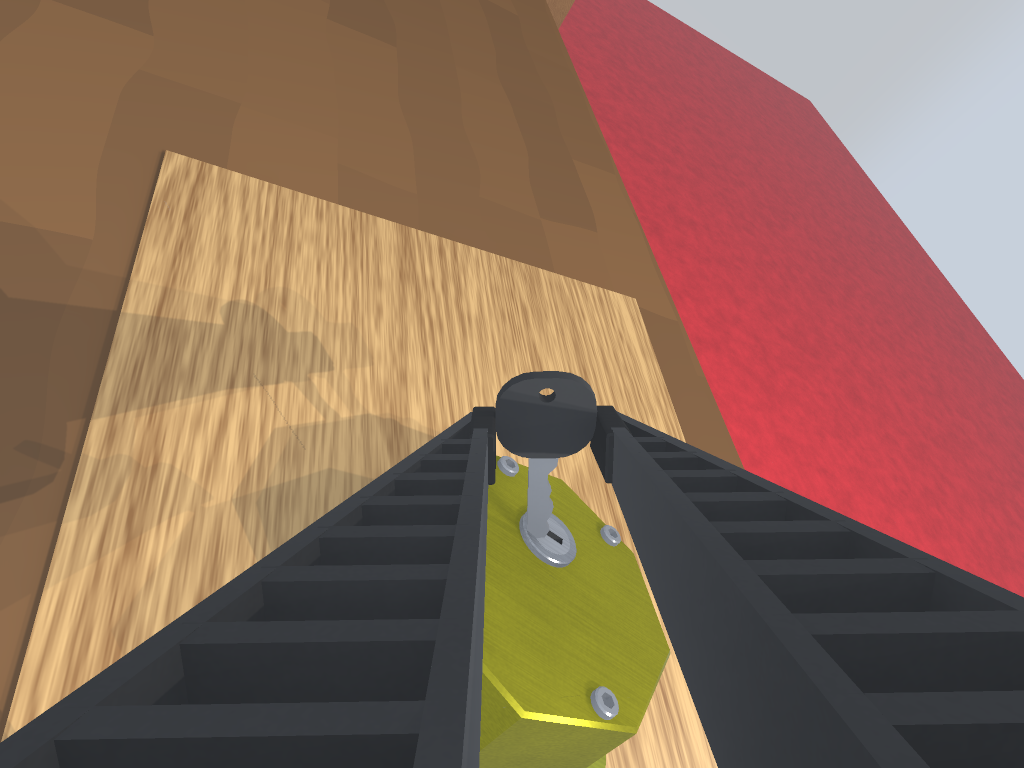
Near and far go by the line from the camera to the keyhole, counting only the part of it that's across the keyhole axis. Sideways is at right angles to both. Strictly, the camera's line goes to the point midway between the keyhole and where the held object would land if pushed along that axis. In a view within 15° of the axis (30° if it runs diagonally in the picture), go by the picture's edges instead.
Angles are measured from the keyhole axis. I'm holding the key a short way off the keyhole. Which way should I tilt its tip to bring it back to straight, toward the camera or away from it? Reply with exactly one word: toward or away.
toward

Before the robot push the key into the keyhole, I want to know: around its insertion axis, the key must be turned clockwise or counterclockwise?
Clockwise

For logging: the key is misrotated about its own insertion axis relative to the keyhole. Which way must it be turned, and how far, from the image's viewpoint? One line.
clockwise 13.2 degrees

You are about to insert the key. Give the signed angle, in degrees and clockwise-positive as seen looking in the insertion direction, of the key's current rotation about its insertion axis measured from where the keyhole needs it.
-13.2°

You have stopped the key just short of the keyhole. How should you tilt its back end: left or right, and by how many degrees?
Right, 26.6°

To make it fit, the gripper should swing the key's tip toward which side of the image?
Left

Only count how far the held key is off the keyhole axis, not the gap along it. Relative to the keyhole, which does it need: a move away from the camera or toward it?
away

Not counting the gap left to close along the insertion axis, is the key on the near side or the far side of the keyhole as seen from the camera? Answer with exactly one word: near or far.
near

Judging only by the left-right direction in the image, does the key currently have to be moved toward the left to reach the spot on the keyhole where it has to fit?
No

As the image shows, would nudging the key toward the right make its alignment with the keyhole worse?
No
